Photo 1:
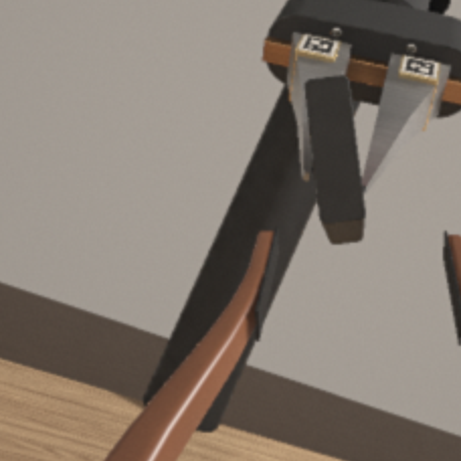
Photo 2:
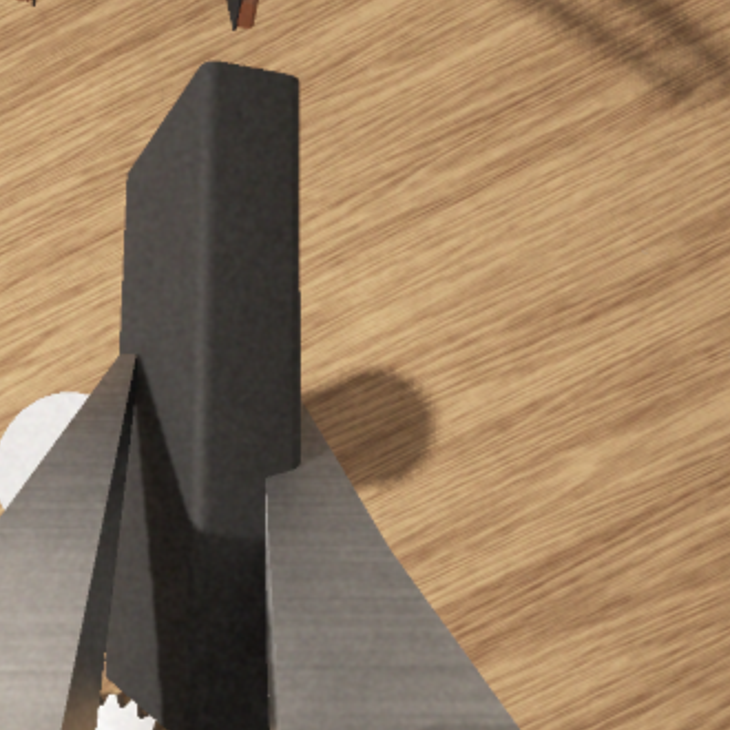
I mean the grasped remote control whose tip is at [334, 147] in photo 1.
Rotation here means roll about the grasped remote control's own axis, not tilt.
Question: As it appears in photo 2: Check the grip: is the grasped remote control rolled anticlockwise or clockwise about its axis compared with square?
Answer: clockwise
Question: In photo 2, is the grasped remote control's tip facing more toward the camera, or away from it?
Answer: away
